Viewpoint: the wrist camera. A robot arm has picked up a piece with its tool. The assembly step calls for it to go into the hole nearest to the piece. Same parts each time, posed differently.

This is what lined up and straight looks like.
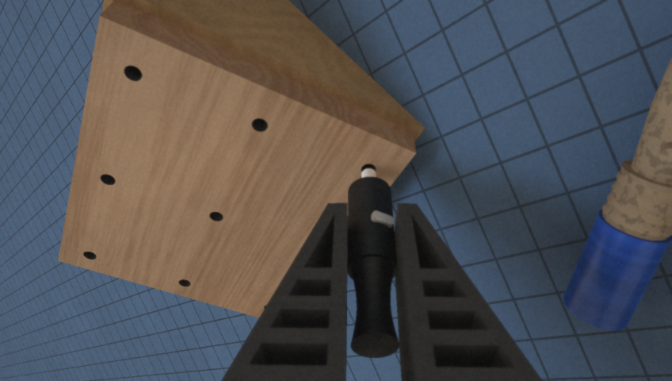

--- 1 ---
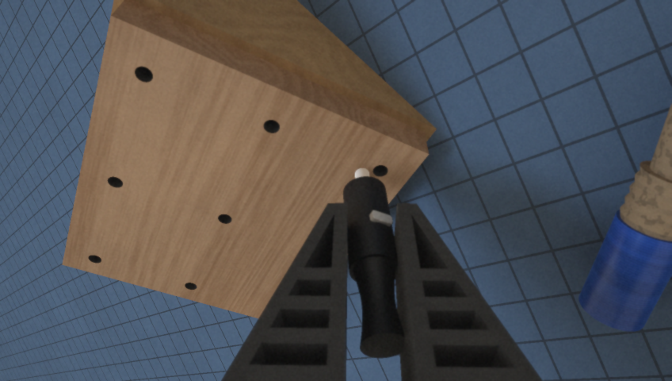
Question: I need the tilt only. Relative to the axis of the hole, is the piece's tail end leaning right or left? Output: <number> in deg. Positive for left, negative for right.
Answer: -3
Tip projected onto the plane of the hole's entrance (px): (361, 171)
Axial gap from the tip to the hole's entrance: 0.0006 m

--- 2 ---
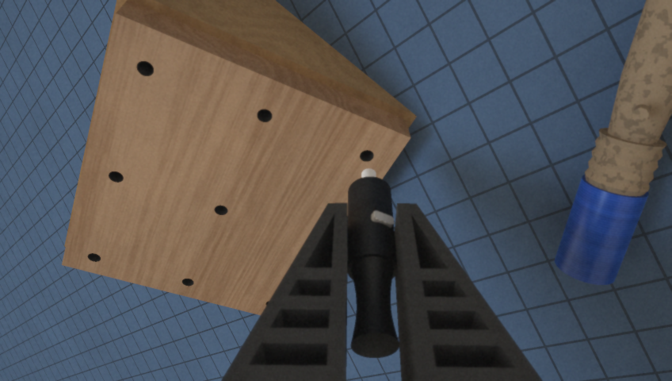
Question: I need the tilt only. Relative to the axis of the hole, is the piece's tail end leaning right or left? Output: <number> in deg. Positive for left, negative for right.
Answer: 4
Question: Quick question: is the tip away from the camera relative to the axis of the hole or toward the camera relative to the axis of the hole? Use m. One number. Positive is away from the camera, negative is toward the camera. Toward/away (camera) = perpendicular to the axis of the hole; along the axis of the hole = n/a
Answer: -0.0021
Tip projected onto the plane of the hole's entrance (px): (365, 149)
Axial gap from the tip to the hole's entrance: 0.0109 m

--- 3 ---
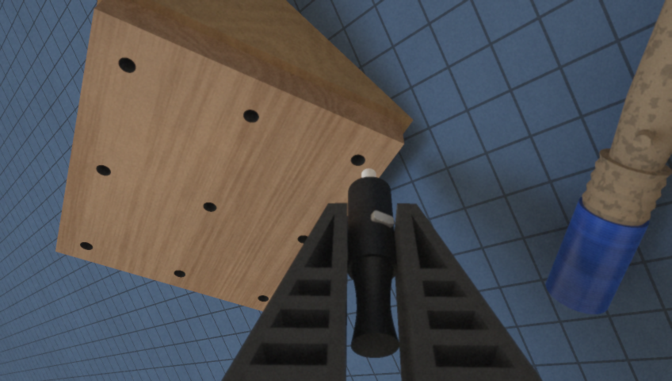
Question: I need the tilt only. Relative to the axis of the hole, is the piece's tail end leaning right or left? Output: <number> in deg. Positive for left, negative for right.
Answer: 0
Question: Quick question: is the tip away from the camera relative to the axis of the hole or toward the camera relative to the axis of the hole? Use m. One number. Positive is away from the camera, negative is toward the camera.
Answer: 0.0000
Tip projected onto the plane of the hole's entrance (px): (368, 160)
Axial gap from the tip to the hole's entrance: 0.0057 m

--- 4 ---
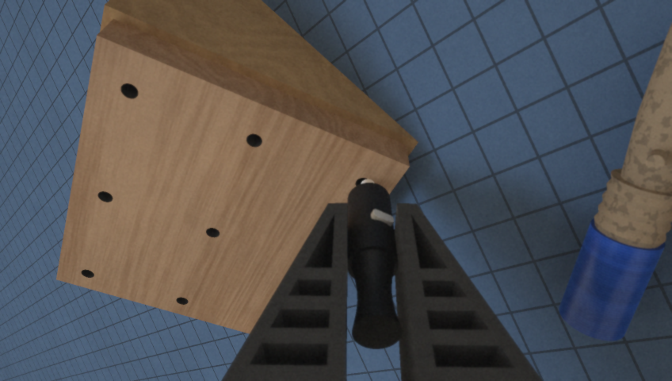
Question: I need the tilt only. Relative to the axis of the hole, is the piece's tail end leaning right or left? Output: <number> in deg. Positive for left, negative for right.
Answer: -1
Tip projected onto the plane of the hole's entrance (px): (367, 183)
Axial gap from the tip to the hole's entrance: 0.0005 m

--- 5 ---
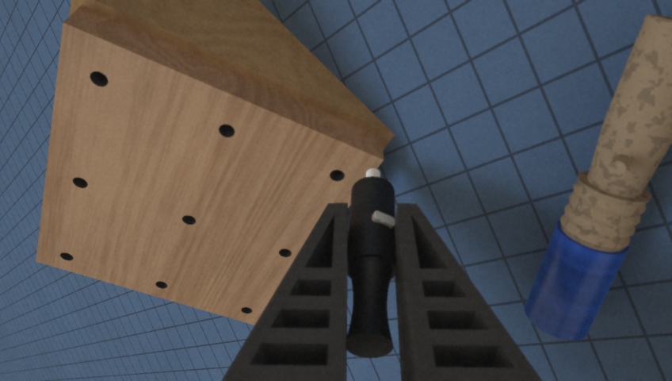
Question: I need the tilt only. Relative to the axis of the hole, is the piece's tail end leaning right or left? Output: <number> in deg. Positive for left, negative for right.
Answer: 2
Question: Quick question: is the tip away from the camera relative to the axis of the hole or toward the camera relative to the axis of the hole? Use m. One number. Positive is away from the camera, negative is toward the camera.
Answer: -0.0016
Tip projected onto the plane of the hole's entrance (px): (373, 171)
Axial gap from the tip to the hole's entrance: 0.0007 m

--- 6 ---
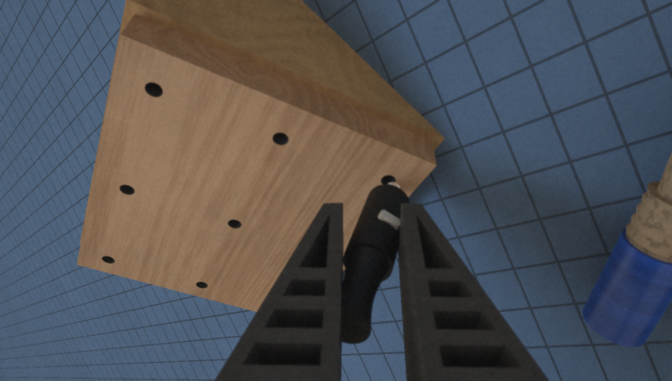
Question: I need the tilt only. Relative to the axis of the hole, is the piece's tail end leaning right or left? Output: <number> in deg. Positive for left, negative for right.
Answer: 12
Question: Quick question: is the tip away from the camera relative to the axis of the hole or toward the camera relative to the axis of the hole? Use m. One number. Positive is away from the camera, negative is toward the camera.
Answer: 0.0017
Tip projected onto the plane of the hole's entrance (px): (393, 184)
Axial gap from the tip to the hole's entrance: 0.0012 m

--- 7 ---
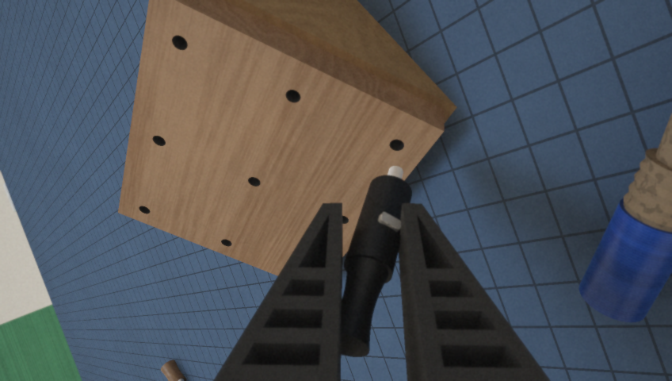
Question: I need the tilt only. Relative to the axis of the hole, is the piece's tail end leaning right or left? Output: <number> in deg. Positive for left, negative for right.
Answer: 6
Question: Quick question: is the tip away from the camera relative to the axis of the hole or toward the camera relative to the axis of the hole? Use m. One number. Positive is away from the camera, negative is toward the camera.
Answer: 0.0010
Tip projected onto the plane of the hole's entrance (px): (399, 148)
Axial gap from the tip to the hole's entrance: 0.0092 m
